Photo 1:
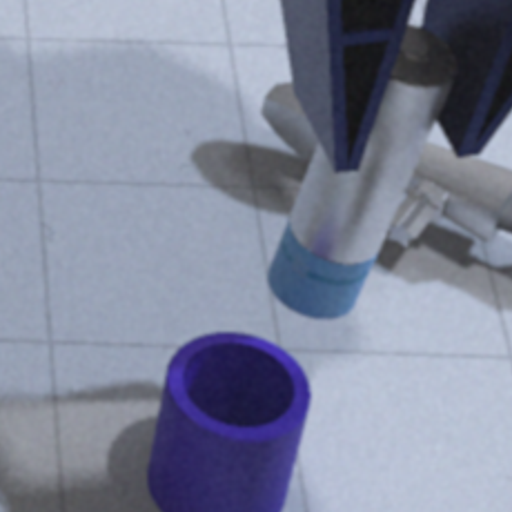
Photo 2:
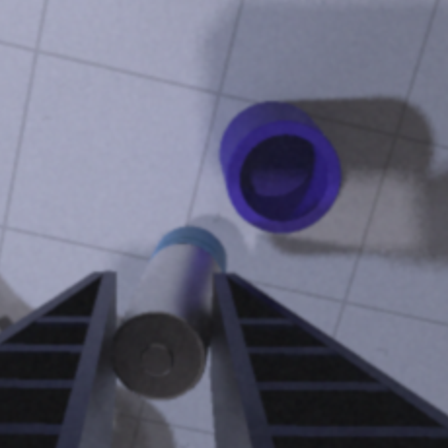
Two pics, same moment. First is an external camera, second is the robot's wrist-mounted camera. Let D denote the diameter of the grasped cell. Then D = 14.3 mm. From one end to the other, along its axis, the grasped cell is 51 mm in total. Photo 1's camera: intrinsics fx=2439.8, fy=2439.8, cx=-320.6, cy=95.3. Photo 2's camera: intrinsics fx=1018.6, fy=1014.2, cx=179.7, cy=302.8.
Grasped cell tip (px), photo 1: (311, 287)
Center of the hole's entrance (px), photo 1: (238, 384)
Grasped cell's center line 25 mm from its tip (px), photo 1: (358, 175)
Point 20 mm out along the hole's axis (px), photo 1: (258, 296)
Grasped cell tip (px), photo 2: (190, 261)
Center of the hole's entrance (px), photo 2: (283, 178)
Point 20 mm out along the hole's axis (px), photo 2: (296, 204)
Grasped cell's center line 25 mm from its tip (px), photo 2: (176, 302)
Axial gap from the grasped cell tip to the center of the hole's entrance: 0.9 mm
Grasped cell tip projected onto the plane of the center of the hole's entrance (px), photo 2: (190, 259)
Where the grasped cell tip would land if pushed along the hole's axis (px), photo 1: (310, 291)
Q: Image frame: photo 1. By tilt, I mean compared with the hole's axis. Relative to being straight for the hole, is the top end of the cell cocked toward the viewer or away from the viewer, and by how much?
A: Away from the viewer, 3°
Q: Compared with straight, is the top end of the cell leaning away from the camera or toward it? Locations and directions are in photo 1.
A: Away
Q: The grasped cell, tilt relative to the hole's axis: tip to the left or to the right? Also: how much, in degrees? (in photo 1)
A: 6 degrees left
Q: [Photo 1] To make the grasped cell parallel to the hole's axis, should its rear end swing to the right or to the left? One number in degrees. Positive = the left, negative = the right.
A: 6
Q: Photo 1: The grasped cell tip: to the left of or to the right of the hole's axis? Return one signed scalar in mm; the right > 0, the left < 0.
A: 7.3
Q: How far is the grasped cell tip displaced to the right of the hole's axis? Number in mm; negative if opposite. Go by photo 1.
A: 7.3
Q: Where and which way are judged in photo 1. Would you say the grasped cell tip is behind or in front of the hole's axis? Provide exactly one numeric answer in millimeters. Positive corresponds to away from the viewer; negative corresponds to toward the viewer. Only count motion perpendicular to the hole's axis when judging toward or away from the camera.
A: 22.6
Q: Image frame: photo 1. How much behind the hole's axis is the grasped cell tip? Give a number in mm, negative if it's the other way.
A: 22.6
